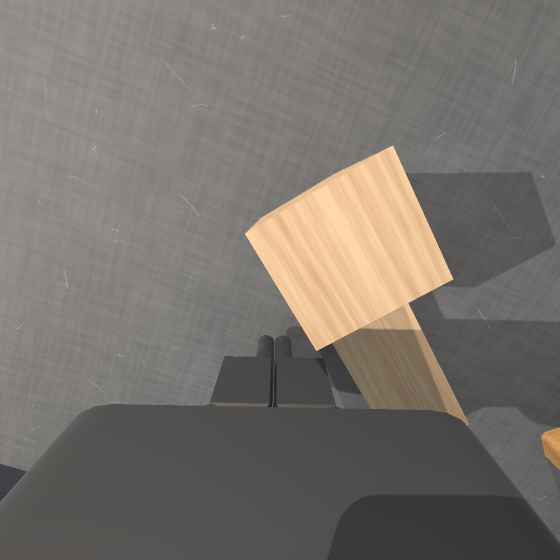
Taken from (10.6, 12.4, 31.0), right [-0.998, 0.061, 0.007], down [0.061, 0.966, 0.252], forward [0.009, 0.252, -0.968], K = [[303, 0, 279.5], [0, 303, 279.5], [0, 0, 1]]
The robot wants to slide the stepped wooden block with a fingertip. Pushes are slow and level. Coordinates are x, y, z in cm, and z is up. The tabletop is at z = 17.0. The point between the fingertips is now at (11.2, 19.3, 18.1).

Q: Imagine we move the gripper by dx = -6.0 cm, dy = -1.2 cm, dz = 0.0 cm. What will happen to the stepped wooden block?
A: It slides, and turns counterclockwise by about 40° (seen from above).
